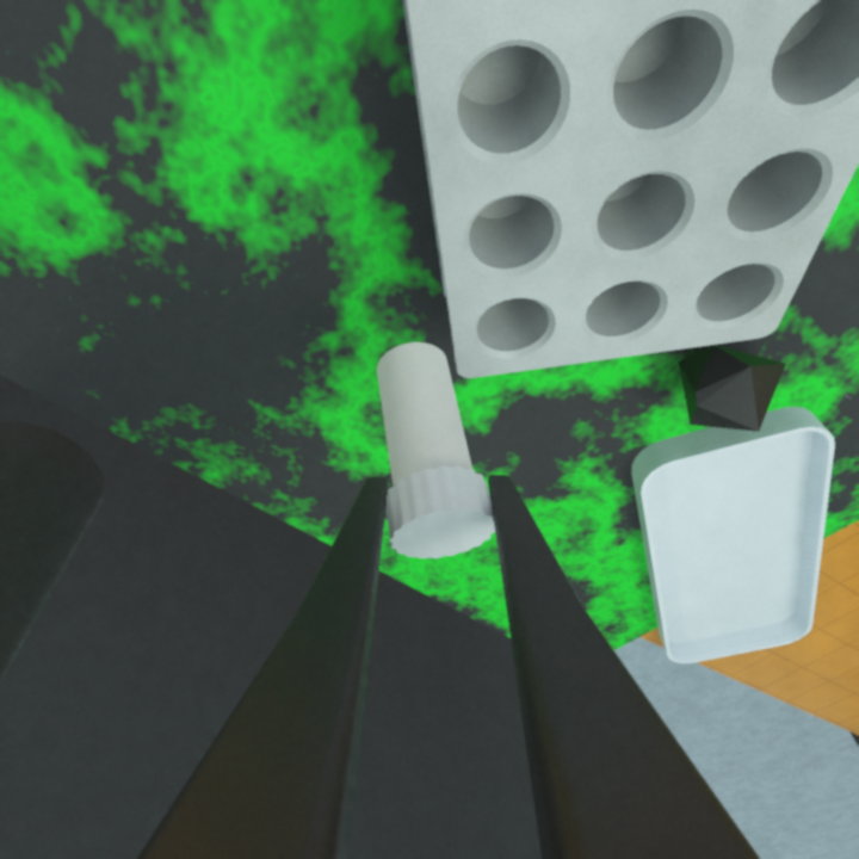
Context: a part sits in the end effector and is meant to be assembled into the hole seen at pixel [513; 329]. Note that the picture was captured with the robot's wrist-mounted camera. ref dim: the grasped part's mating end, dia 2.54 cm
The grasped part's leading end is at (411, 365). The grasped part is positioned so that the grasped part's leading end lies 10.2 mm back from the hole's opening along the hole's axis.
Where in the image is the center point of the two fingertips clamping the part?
(438, 481)
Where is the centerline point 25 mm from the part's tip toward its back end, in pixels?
(422, 420)
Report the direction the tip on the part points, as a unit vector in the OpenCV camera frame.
[-0.16, -0.80, 0.58]
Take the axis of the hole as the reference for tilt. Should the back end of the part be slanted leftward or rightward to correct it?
It should be slanted leftward.
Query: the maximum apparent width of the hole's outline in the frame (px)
74
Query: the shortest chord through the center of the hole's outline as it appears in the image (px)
51
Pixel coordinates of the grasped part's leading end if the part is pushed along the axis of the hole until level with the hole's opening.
(410, 345)
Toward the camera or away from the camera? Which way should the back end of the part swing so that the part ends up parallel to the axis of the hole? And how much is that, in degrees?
1° toward
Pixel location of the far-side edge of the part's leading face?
(416, 385)
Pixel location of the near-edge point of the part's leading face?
(406, 344)
